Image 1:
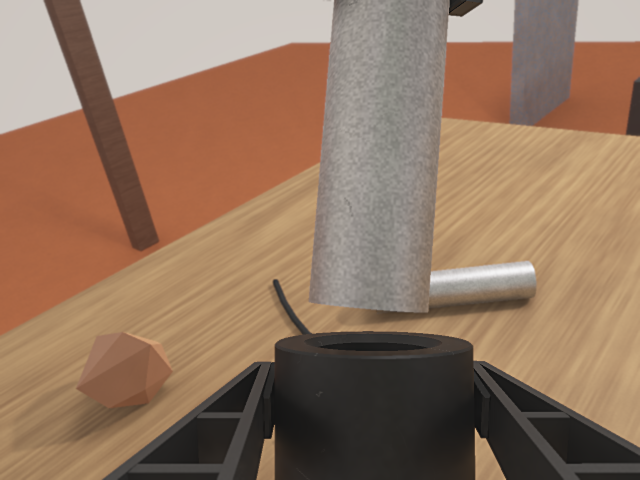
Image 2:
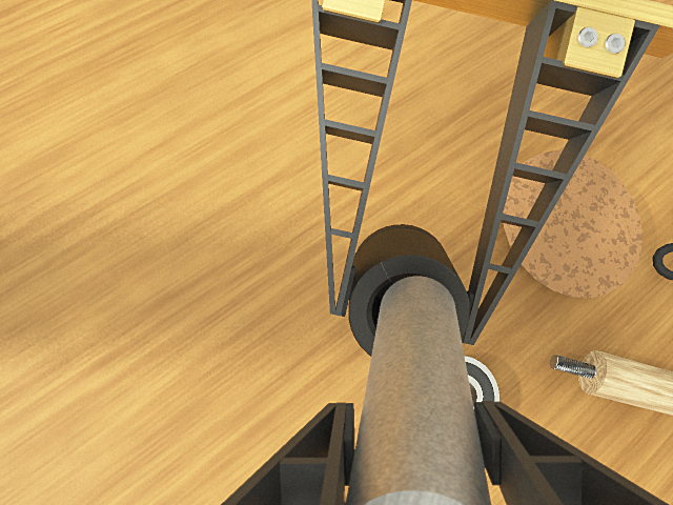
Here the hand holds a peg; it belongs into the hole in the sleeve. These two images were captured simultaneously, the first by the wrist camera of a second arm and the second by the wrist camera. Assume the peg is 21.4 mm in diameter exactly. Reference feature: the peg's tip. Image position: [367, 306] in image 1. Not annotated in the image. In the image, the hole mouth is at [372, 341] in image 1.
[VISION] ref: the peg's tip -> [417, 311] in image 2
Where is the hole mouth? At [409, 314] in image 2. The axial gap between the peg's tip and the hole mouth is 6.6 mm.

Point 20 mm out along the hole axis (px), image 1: [371, 233]
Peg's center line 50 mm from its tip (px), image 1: [388, 37]
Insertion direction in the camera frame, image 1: [0.00, 1.00, -0.05]
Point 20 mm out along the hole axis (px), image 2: [414, 341]
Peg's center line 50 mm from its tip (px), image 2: [417, 402]
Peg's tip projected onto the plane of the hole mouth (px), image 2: [415, 303]
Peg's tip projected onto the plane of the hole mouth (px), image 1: [368, 343]

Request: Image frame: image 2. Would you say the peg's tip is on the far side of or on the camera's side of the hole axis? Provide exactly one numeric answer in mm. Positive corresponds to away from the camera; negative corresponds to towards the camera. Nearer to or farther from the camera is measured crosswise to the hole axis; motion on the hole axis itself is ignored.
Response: -2.7

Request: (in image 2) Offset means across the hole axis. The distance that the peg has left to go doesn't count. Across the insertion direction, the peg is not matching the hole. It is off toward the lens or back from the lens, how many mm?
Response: Toward the lens, 2.7 mm.

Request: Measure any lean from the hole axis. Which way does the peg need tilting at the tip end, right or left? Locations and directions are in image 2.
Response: Left

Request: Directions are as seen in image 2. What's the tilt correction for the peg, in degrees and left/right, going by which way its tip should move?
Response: 5° left

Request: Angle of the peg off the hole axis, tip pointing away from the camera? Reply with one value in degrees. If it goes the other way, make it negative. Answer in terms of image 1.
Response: -2

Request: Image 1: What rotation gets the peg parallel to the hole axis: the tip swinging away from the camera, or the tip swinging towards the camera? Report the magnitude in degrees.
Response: Away, 2°
